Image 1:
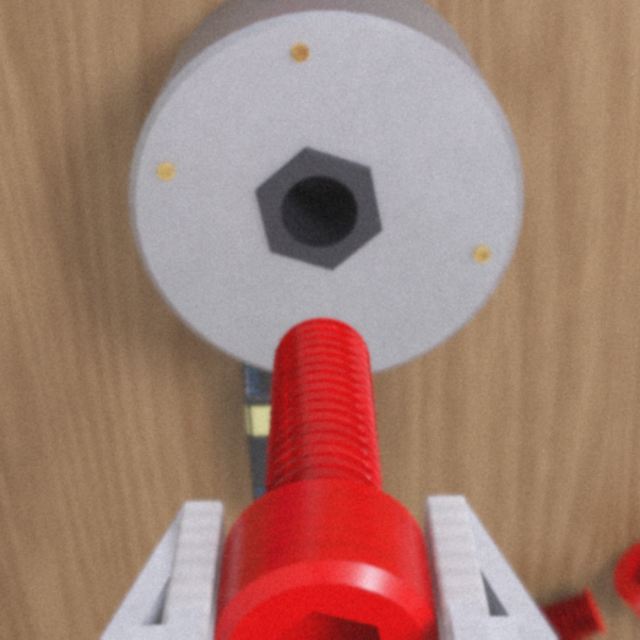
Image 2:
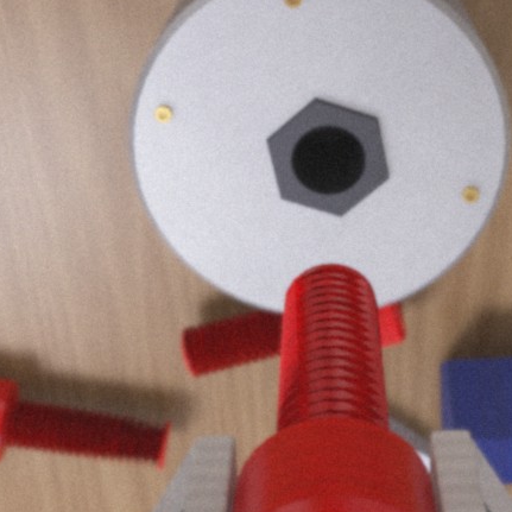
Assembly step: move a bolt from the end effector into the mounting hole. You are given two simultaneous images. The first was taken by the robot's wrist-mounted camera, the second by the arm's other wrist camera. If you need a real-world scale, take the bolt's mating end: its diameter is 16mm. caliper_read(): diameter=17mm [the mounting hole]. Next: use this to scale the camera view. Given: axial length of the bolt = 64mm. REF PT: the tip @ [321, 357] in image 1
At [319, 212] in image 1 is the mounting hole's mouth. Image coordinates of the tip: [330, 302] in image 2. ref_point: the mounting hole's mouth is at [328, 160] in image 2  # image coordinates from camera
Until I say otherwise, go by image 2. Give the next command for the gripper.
It's lined up and straight, so slide it straight in.
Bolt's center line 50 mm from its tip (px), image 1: [325, 568]
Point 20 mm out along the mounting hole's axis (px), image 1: [320, 249]
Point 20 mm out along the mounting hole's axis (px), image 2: [329, 197]
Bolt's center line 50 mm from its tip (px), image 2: [334, 504]
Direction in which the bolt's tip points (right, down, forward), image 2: [-0.03, -0.42, 0.91]
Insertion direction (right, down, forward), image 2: [-0.03, -0.43, 0.90]
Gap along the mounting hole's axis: 63 mm
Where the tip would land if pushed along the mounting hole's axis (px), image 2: [328, 160]
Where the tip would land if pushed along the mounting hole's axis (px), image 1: [319, 212]
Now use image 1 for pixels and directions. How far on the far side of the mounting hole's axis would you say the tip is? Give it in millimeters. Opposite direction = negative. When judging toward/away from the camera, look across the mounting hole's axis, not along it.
0
